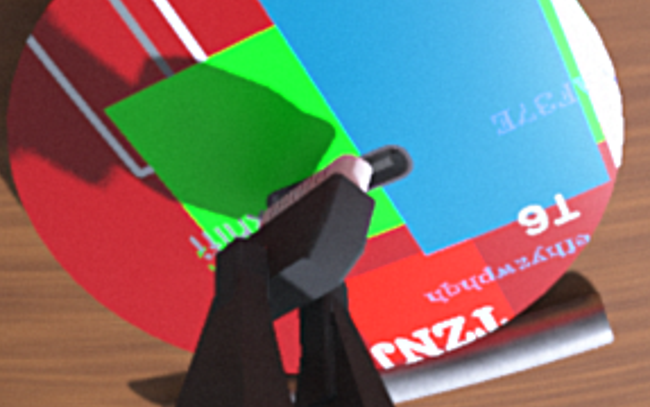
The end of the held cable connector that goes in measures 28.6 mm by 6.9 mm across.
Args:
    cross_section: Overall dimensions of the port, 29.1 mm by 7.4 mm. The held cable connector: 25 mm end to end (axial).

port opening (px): (338, 185)
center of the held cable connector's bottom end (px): (314, 193)
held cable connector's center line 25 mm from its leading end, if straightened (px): (313, 291)
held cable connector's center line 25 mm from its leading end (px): (278, 295)
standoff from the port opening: 3 mm

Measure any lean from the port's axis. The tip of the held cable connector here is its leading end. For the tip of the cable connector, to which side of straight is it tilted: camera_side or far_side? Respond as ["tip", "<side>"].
["tip", "camera_side"]

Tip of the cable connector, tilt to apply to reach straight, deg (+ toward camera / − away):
-4.7°

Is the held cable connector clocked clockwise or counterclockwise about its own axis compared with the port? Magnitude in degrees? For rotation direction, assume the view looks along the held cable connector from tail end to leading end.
counterclockwise, 22.9°

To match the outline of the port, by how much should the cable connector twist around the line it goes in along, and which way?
Clockwise, 22.9°.

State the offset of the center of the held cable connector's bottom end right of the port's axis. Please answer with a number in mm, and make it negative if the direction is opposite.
-5

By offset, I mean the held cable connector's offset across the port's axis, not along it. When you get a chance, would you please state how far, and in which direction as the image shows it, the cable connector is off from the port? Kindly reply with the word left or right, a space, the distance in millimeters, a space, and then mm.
left 5 mm

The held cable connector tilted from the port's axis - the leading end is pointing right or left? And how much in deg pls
right, 13.6°

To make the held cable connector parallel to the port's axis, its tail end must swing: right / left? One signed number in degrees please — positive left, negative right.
-13.6
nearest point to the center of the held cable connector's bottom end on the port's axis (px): (338, 196)
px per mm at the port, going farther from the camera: 3.9
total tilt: 14.4°
